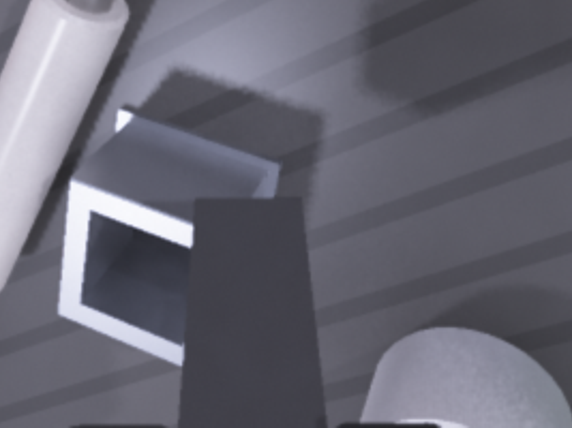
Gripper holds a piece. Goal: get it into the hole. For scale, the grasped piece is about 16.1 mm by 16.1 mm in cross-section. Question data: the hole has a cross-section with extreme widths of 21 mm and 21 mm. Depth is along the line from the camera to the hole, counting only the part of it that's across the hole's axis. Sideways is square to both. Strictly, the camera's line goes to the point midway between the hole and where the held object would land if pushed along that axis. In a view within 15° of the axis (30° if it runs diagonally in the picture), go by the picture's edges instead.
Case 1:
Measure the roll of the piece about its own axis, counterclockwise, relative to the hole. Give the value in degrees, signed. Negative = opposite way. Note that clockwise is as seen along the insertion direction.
9
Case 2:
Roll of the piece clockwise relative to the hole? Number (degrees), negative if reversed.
-9
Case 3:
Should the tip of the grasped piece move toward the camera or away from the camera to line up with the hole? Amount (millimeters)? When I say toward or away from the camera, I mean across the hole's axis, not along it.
Away, 29 mm
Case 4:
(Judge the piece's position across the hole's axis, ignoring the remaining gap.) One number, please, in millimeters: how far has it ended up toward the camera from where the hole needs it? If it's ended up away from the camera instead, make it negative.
+29 mm
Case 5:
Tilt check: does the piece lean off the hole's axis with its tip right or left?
Left
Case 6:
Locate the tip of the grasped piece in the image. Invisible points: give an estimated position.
[248, 240]
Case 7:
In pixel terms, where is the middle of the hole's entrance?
[136, 278]
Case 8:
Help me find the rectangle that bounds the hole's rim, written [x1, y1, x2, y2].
[79, 208, 197, 347]
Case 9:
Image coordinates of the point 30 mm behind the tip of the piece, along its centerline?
[251, 399]
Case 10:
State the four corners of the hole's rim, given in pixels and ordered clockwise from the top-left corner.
[89, 208], [197, 250], [183, 347], [79, 304]
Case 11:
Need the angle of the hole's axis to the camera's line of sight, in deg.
45°
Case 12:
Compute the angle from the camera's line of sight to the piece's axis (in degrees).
38°
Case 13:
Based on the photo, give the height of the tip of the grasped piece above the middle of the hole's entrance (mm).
9 mm
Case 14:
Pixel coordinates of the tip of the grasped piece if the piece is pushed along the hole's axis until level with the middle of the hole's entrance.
[267, 208]
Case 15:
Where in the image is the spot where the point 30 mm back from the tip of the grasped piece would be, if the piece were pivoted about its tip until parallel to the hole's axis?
[166, 379]
